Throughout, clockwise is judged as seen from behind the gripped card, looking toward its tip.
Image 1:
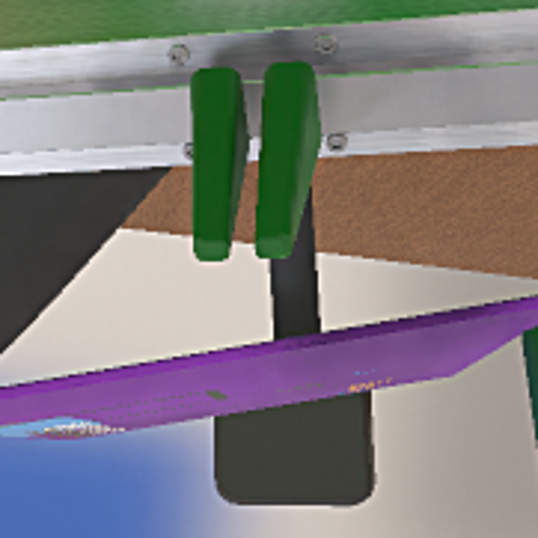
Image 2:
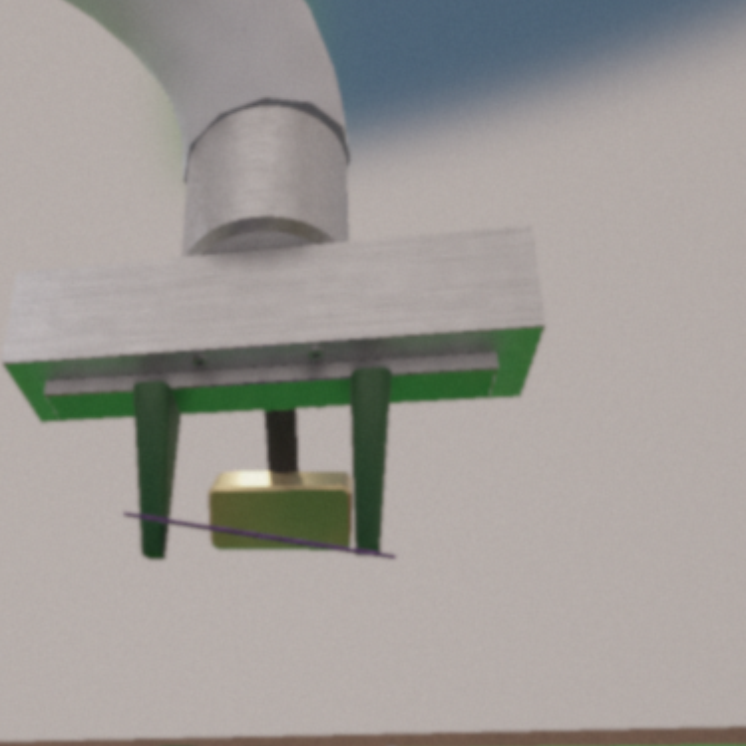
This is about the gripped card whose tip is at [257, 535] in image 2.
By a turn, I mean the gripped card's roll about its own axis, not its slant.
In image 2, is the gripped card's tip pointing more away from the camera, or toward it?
toward

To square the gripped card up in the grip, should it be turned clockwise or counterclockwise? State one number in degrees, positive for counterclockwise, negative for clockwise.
-10
